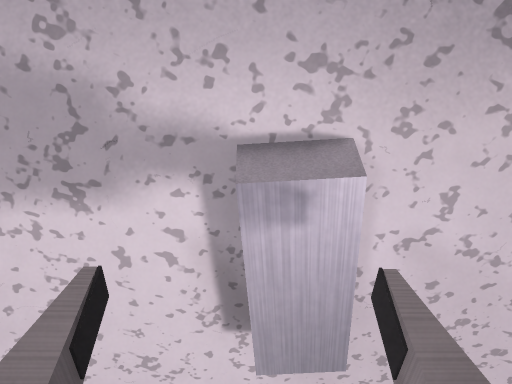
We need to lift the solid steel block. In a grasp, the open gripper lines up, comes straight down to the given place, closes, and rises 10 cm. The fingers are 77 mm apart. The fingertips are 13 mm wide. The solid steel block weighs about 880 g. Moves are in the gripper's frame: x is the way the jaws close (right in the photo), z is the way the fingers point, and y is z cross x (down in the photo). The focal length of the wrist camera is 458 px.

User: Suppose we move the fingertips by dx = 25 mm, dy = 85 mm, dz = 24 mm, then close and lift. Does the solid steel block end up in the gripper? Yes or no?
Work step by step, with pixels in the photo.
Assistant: Open fingertips: (210, 369) and (383, 369)
Their height above the table: 29 mm
Way in: clear.
Between the pads: nothing. They close 5 mm short of it.
Answer: No

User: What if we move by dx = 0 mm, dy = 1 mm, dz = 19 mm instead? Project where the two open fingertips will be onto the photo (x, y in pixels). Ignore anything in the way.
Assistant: (120, 236) and (361, 238)

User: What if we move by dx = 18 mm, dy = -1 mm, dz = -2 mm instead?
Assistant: (167, 284) and (438, 286)

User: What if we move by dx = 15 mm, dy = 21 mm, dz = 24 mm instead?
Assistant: (175, 269) and (391, 271)
